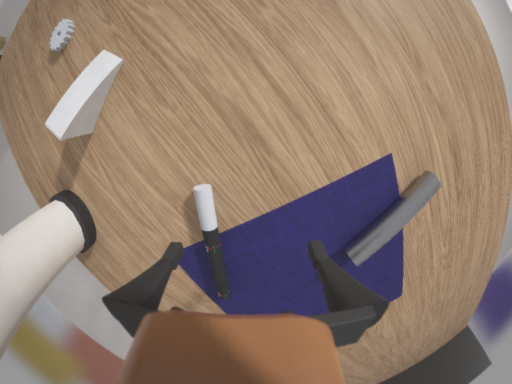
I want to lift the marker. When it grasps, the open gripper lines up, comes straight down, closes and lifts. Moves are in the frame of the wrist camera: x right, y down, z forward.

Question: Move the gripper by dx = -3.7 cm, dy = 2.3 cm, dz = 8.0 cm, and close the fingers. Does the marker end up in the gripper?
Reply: Yes

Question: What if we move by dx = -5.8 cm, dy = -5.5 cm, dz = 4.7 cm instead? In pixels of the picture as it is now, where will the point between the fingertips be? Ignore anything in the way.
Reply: (180, 167)

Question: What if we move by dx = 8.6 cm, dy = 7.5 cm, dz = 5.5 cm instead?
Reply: (333, 299)

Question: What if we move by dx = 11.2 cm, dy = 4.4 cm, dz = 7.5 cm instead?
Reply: (352, 263)

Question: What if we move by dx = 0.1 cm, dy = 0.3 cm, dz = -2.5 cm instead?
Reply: (242, 268)

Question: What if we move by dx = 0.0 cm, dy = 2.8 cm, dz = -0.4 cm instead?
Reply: (244, 292)

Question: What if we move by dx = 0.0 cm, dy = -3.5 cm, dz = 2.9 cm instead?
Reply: (246, 190)

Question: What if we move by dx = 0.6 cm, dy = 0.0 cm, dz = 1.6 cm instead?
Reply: (255, 242)

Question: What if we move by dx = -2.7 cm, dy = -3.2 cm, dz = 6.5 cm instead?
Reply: (219, 194)
